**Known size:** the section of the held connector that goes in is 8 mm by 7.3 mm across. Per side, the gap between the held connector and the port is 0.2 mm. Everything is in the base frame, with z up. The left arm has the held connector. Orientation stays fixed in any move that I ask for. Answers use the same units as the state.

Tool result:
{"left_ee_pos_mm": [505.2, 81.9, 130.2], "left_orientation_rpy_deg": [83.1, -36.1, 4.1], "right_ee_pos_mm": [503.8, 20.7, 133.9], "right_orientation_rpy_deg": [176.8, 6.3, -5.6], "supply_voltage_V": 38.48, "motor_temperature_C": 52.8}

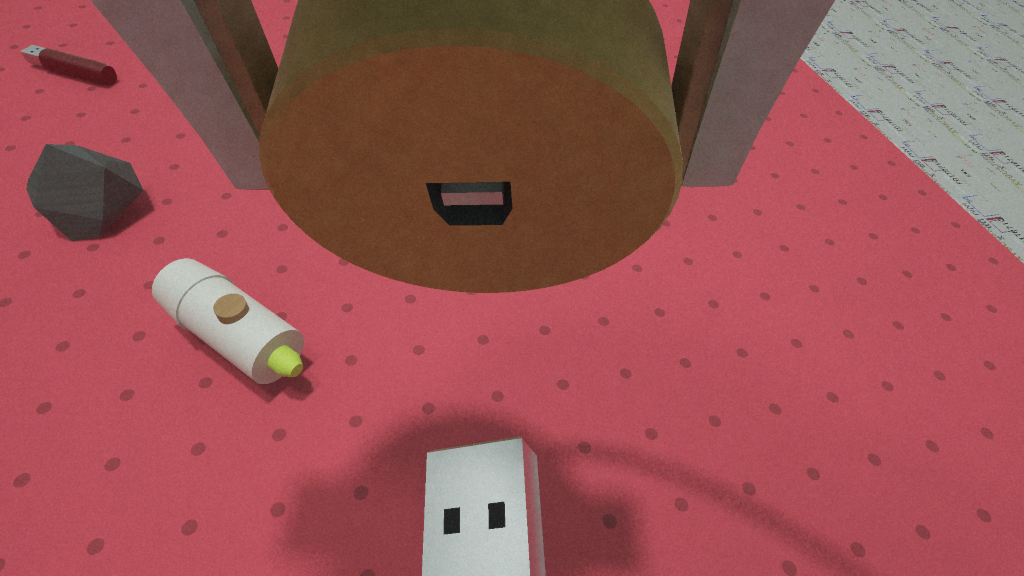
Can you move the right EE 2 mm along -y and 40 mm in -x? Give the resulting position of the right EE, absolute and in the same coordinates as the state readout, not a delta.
[463.8, 18.7, 133.9]
